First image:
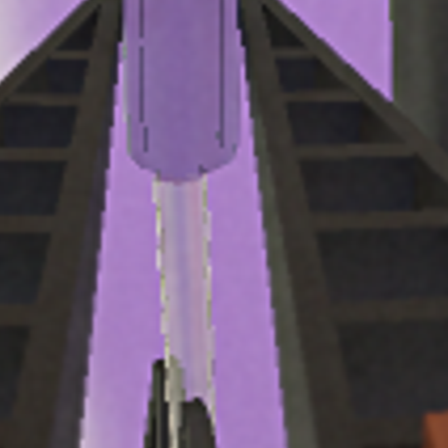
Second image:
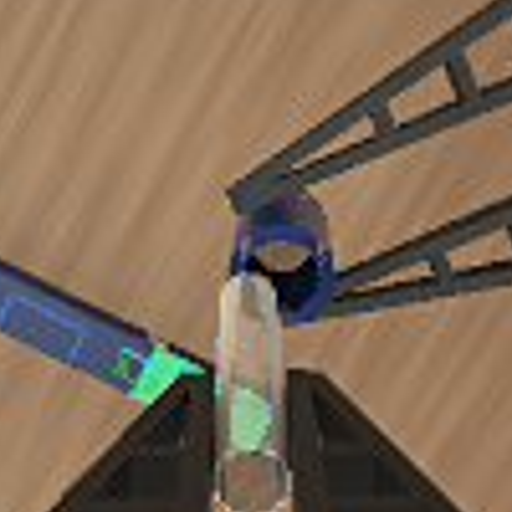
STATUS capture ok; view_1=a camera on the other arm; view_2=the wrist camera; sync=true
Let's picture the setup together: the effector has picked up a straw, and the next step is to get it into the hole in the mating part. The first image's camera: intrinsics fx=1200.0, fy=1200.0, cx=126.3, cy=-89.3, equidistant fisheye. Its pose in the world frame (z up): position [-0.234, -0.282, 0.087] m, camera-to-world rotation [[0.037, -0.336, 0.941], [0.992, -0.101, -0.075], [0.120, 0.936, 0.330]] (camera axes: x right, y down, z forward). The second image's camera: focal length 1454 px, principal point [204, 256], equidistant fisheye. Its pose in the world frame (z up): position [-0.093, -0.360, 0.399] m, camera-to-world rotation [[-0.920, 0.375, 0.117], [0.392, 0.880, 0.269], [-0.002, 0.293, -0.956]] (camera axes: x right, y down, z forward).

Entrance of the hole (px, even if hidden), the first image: [182, 146]
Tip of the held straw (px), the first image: [179, 170]
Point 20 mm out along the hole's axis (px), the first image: [182, 250]
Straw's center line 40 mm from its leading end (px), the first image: [189, 359]
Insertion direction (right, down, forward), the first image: [-0.03, -0.93, -0.36]
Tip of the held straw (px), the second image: [248, 299]
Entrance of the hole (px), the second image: [281, 277]
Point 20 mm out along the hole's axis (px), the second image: [280, 309]
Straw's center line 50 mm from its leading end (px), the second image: [250, 413]
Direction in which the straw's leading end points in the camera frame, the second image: [0.02, -0.24, 0.97]
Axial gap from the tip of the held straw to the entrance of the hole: 8 mm
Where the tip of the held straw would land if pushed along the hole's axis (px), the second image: [249, 287]
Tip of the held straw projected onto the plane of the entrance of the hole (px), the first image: [179, 128]
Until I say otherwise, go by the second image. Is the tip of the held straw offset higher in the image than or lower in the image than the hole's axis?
Lower
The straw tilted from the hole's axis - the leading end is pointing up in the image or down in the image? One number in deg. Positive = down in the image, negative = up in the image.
-1
